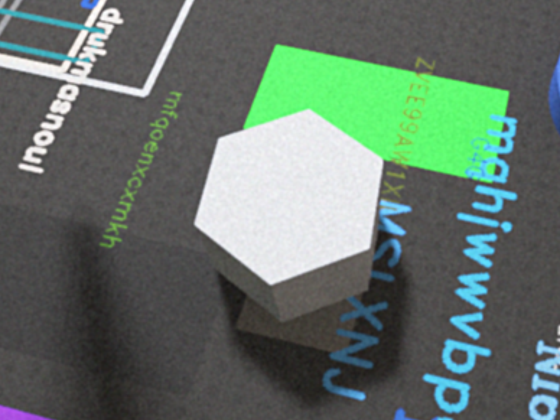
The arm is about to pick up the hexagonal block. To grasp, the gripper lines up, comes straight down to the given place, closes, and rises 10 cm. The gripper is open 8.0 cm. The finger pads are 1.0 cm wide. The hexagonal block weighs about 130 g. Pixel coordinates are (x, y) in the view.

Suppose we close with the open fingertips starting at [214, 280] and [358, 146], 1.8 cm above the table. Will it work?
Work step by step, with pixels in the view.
Way in: clear.
The fingers overlap it by 2.4 cm from their tips.
Width at the pads: 6.2 cm
Once gripped, the pads press on it head-on.
Weight: about 130 g
Center of mass: [295, 216], 0.5 cm horizontally from the middle of where it's gripped
The pads can hold that.
Answer: Yes.
